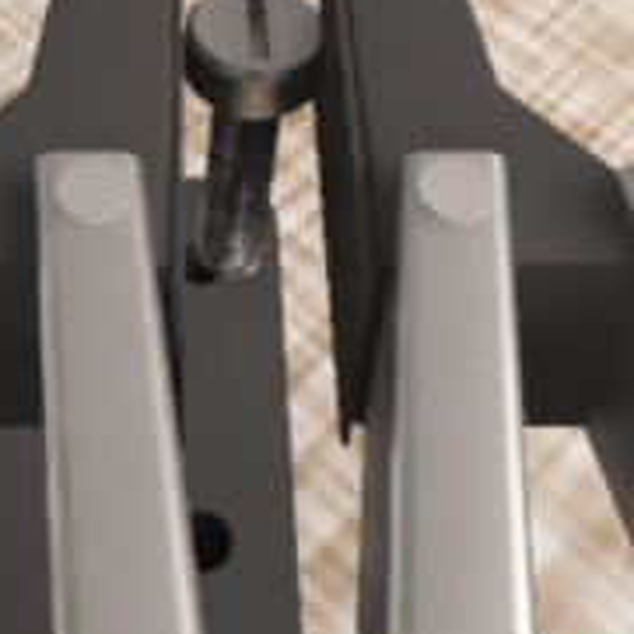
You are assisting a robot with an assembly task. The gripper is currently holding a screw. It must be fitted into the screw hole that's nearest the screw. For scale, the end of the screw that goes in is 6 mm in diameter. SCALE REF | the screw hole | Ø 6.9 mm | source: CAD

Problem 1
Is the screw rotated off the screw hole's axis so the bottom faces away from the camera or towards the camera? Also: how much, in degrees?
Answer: Towards, 4°
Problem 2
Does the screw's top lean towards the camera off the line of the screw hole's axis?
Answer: No
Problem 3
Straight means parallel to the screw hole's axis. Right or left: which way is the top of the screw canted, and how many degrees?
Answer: Right, 4 degrees
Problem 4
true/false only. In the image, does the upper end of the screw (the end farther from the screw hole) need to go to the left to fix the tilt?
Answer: true
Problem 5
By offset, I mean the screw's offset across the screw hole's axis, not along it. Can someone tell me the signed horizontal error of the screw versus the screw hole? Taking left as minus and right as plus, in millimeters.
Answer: +2.1 mm
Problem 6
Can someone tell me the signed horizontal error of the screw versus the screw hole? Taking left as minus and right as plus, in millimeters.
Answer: +2.1 mm
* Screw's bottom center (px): [229, 250]
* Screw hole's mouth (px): [202, 541]
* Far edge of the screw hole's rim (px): [203, 510]
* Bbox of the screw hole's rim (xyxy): [171, 510, 232, 573]
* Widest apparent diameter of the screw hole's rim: 63 px
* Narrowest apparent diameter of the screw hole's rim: 61 px
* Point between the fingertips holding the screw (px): [251, 9]
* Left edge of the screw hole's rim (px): [171, 540]
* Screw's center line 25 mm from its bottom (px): [255, 43]
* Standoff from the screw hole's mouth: 54.7 mm
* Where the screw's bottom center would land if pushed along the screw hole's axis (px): [220, 546]
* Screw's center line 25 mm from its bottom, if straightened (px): [235, 57]
